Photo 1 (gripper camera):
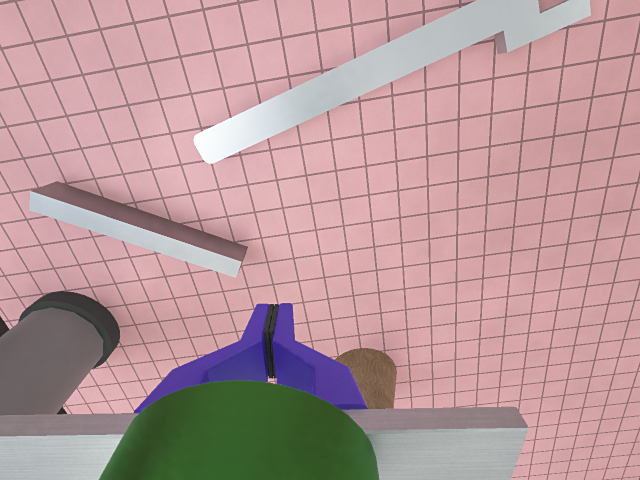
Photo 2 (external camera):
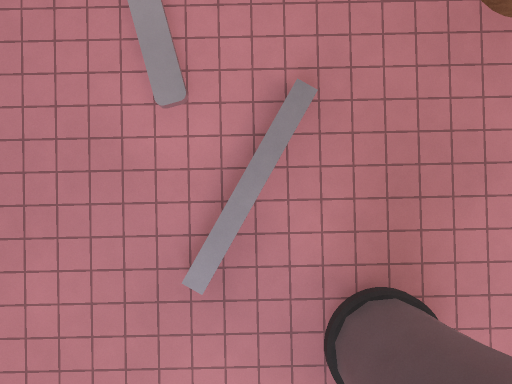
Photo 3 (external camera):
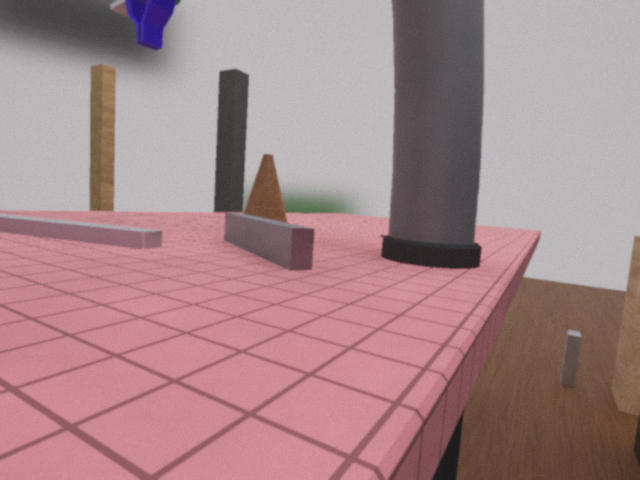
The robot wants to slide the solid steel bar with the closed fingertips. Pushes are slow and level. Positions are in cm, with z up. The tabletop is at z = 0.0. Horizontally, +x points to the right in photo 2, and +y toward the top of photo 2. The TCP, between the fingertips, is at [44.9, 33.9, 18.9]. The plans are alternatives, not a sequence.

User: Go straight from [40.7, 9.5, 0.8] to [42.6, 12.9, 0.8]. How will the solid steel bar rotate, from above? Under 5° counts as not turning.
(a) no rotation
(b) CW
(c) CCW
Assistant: a

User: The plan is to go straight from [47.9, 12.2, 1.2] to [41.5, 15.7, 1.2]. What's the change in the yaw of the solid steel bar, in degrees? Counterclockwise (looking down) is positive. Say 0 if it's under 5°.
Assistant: -25

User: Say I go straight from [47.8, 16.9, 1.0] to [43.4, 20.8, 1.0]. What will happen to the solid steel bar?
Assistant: It slides, and turns clockwise by about 35° (seen from above).

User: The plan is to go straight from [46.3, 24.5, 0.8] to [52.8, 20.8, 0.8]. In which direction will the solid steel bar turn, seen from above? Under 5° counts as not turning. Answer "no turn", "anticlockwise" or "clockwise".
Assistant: clockwise

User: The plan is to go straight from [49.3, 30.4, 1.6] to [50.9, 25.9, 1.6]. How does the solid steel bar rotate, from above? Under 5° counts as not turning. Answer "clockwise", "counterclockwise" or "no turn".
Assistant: clockwise

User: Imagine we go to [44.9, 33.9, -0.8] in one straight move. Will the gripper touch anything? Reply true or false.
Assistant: true
